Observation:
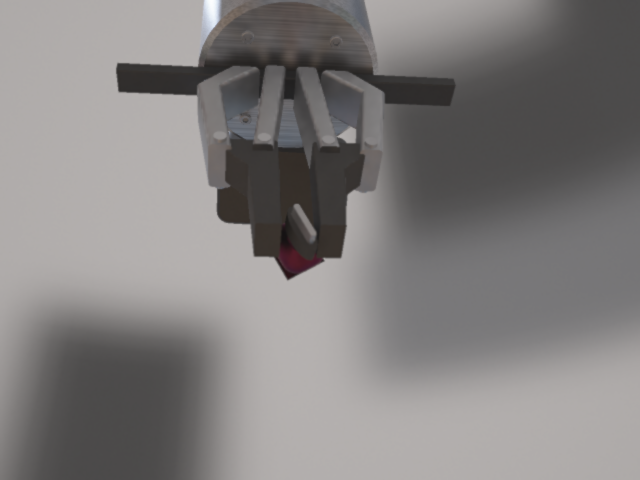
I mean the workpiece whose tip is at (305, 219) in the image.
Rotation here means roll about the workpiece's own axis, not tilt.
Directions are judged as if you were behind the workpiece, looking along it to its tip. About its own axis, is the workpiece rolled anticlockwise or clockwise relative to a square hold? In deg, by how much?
29 degrees clockwise
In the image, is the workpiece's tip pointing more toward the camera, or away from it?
Toward
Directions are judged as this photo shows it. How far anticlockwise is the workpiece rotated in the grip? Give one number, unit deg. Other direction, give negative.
+29
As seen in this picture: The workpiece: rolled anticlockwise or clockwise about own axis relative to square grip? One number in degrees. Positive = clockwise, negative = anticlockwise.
-29
